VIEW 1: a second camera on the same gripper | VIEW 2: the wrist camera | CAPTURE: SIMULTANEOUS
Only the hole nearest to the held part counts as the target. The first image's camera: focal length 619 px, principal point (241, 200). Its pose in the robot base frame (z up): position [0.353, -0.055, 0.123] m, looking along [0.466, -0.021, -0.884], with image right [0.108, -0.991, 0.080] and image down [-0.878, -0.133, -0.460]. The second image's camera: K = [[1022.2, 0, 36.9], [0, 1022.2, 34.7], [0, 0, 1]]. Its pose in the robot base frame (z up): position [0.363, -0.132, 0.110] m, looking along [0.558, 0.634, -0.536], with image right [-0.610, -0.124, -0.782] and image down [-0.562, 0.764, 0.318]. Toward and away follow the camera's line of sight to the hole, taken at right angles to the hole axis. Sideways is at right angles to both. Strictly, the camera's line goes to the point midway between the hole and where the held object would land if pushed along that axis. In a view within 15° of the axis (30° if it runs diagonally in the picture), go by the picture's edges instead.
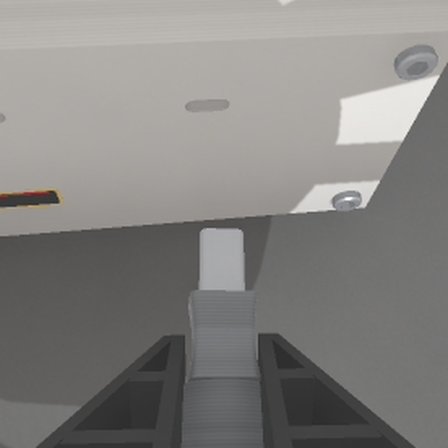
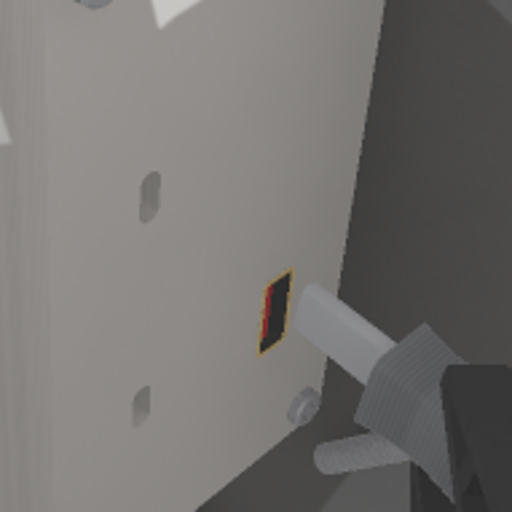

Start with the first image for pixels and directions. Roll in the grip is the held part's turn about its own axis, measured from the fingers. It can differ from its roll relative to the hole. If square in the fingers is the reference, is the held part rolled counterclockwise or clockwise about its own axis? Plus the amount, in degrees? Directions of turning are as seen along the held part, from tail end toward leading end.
5 deg clockwise

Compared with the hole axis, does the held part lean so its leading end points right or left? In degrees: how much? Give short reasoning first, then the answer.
Leading end at (221, 231)
20 mm back along its center line: (223, 383)
If it were straight, that would be at (239, 382)
The difference has a component of 16.8 px left
At about 8.28 px/mm, that's 16.8 / 8.28 = 2.0 mm
Its tail end leans asin(2.0 / 20) = 6° that way, so its leading end points right
=> 6 deg right

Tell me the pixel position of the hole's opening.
(207, 105)

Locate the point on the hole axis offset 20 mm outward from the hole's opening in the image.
(222, 226)

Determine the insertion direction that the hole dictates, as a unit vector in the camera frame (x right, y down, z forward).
[-0.13, -0.88, 0.45]

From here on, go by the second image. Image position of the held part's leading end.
(303, 304)

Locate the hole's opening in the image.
(150, 197)

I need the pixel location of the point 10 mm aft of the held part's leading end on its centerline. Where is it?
(393, 374)

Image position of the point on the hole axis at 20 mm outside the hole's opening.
(296, 298)

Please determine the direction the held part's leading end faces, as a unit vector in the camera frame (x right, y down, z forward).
[-0.62, -0.46, 0.64]

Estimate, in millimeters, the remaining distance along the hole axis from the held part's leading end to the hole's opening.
20.8 mm

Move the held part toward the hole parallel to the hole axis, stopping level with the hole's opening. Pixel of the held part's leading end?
(150, 198)

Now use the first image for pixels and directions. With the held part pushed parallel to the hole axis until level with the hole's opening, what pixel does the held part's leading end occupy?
(206, 105)

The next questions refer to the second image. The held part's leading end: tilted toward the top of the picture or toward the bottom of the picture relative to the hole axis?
up

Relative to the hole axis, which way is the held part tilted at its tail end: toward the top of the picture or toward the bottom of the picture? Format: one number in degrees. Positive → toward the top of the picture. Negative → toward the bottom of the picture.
-4

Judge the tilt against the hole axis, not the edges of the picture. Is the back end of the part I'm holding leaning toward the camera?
No.

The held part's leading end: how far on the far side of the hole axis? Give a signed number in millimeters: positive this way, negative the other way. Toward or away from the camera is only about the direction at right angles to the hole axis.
0.2
